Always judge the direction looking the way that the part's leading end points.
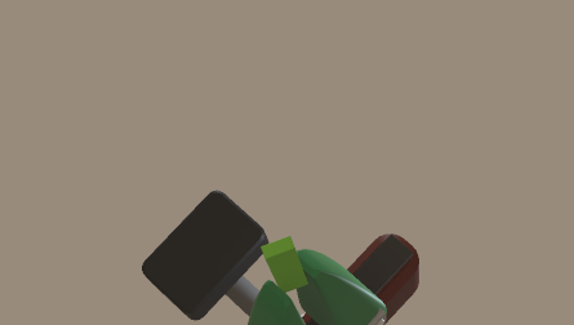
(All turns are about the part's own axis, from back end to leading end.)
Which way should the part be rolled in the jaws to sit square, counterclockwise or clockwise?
clockwise
